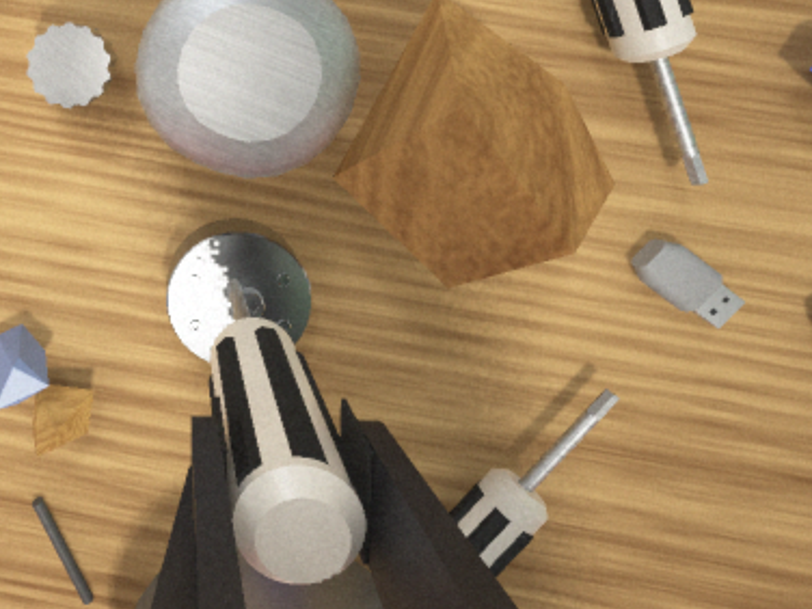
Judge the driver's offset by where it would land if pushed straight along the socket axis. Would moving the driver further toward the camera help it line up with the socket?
No
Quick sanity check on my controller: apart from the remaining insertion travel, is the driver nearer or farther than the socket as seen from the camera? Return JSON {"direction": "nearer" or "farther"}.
{"direction": "nearer"}
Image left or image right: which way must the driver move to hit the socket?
Image right
